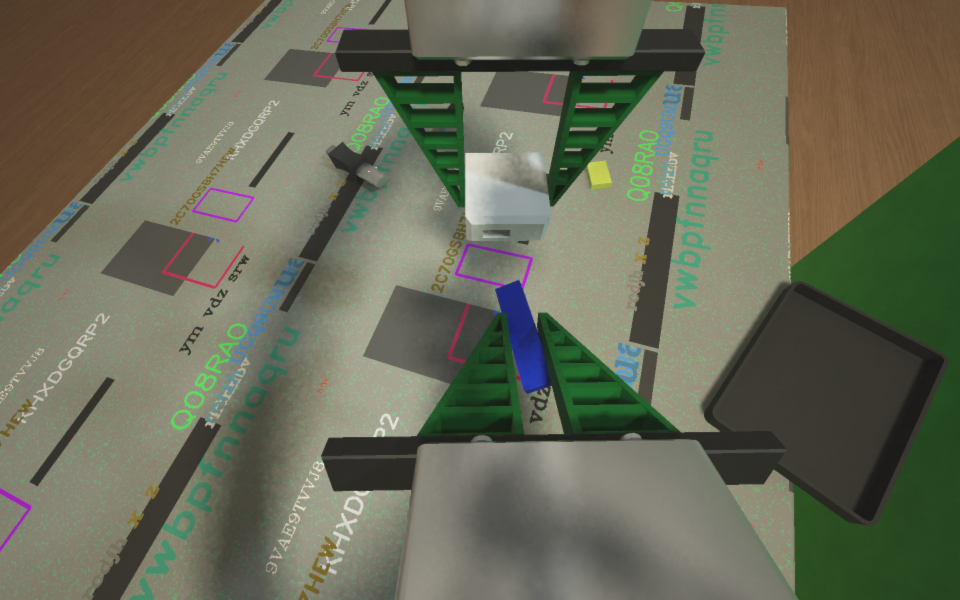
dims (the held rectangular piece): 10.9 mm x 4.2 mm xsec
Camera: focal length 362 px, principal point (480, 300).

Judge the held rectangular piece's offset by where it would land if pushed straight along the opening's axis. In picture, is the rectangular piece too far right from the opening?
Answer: Yes
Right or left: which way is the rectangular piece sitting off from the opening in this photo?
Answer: right
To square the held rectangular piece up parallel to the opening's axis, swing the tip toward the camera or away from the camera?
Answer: Toward
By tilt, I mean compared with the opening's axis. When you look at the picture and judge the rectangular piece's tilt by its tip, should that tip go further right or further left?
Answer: The tip should go further right.
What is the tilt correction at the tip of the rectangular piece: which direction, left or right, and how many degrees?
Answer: Right, 11.5°
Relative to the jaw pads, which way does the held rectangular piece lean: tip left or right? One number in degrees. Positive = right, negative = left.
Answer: -10.6
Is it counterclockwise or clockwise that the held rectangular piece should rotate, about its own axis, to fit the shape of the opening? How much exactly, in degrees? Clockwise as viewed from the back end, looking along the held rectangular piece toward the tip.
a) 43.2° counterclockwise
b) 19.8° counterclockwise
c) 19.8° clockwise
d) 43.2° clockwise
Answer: c
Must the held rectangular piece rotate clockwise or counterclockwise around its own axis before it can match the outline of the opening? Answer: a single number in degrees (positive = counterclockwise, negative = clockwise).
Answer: -19.8
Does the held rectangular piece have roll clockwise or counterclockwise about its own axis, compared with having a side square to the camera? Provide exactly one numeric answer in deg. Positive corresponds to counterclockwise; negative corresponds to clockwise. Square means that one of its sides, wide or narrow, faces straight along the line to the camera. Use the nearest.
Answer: +6.5
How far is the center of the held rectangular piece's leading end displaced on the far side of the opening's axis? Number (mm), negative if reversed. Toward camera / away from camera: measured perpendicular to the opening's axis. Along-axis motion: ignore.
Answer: +3.9
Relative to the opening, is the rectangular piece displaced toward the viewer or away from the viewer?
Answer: Away from the viewer
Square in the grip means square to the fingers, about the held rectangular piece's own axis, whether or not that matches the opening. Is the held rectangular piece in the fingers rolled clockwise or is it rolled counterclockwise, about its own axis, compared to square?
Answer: Counterclockwise
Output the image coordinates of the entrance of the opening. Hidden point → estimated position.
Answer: (496, 234)
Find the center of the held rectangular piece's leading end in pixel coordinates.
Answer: (508, 286)
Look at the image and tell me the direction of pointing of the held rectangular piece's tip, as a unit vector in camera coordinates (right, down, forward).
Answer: [-0.20, -0.79, 0.58]
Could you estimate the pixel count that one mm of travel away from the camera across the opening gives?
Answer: 1.3
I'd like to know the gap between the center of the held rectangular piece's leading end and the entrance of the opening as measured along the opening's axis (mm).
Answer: 24.2
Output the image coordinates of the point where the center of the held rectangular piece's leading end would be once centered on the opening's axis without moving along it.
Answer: (498, 282)
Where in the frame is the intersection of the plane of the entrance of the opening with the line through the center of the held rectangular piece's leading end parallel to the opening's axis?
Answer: (505, 238)
